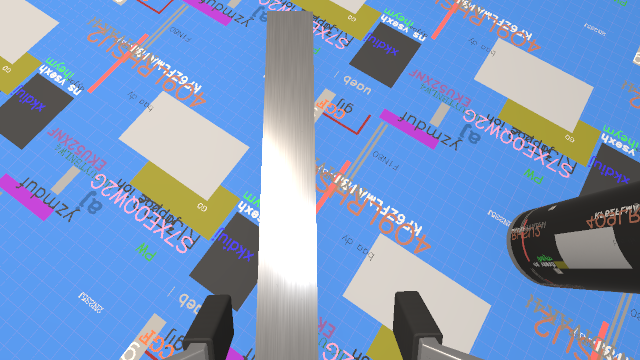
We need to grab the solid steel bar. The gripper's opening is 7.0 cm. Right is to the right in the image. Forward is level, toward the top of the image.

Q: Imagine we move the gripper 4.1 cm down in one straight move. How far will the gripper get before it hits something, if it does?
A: All the way
